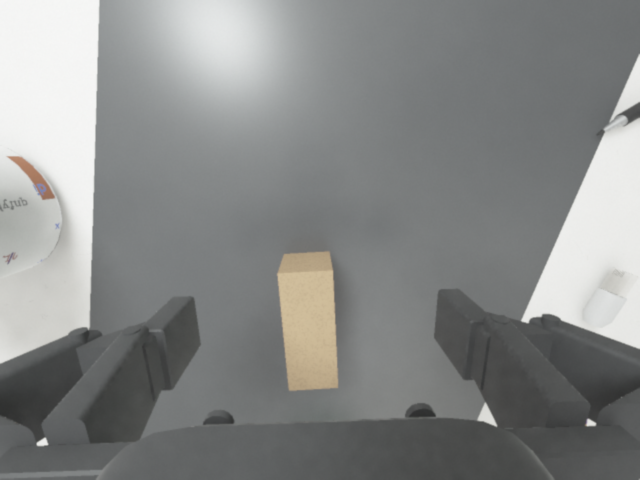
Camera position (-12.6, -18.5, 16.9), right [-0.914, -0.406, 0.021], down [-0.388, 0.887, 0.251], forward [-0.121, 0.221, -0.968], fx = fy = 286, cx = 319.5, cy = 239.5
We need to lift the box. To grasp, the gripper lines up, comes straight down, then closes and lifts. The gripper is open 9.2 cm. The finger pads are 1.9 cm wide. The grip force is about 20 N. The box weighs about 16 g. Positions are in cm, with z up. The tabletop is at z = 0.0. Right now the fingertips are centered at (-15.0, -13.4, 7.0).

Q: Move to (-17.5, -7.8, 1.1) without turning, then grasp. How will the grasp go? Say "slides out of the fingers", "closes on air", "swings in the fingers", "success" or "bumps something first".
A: success

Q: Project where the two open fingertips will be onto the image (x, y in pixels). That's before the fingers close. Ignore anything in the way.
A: (243, 357) and (387, 353)

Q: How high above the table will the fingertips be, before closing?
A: 1.1 cm
